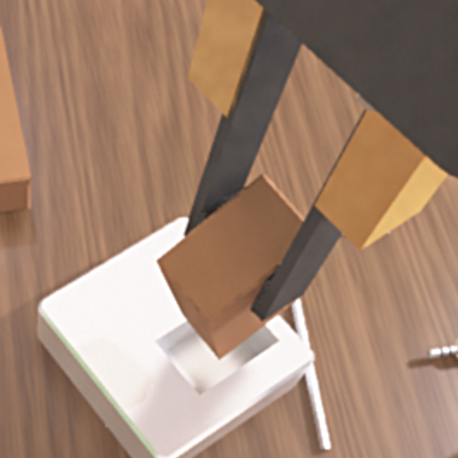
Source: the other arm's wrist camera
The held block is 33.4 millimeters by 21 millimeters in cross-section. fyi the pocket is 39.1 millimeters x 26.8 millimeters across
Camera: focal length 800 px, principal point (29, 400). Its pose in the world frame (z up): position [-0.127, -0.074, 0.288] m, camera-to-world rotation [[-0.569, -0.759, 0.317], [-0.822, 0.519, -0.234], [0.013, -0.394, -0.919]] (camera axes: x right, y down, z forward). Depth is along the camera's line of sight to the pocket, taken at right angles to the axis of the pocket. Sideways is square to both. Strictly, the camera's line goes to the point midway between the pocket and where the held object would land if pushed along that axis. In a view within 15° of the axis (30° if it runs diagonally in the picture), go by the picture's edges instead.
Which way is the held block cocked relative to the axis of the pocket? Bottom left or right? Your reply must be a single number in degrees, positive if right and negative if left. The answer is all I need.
5

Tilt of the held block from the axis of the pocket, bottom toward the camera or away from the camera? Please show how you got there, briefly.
Bottom at (239, 307)
50 mm back along its center line: (237, 278)
If it were straight, that would be at (282, 221)
The difference has a component of 59.8 px toward the camera
At about 2.86 px/mm, that's 59.8 / 2.86 = 20.9 mm
Its top leans asin(20.9 / 50) = 25° that way, so its bottom points away from the camera
=> away

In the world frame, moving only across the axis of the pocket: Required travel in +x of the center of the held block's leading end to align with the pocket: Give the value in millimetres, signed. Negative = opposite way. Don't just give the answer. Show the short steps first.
Move right ≈ -1.6 mm, along [-0.89, -0.45, 0.00]
Move away from the camera ≈ -2.5 mm, along [0.45, -0.89, 0.00]
x: -1.6 × -0.89 + -2.5 × 0.45 = 0.3 mm
=> 0.3

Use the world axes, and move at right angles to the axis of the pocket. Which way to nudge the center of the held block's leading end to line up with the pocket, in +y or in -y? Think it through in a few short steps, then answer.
Move right ≈ -1.6 mm, along [-0.89, -0.45, 0.00]
Move away from the camera ≈ -2.5 mm, along [0.45, -0.89, 0.00]
y: -1.6 × -0.45 + -2.5 × -0.89 = 2.9 mm
=> +y

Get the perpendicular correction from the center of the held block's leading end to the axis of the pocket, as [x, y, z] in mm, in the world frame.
[0.3, 3.0, 0.0]

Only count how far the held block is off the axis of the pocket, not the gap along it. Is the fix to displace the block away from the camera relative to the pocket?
No

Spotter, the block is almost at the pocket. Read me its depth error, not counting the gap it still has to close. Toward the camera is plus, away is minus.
-2.5 mm

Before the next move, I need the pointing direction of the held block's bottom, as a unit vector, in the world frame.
[0.11, -0.41, -0.90]

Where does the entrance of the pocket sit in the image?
(217, 340)

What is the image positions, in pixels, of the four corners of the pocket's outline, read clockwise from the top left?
(154, 340), (233, 289), (280, 341), (199, 395)

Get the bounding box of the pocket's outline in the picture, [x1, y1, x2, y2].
[154, 289, 280, 395]

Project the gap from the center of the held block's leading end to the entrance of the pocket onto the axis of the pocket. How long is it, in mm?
22.5 mm

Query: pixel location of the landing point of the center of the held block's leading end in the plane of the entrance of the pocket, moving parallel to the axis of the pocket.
(223, 337)
